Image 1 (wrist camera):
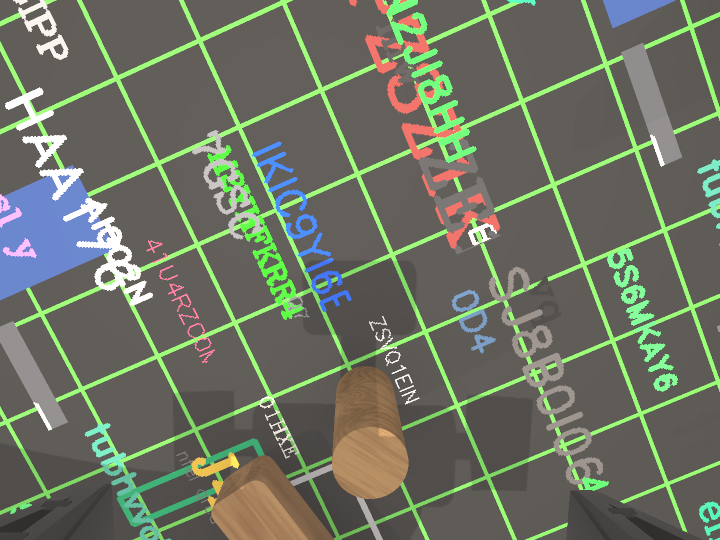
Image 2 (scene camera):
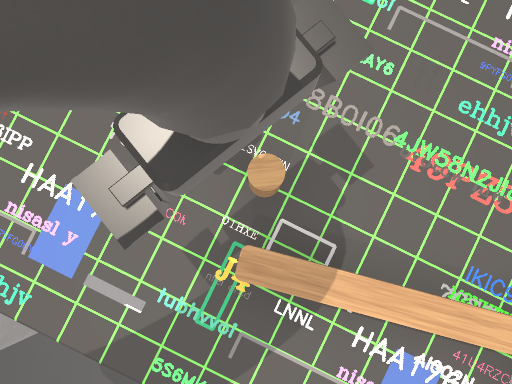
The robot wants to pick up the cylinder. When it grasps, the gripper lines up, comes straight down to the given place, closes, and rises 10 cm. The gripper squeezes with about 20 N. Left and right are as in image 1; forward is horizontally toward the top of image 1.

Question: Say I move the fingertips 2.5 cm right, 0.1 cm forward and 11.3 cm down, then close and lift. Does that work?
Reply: No.

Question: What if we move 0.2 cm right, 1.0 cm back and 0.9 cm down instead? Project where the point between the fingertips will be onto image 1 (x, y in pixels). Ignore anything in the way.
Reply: (350, 537)
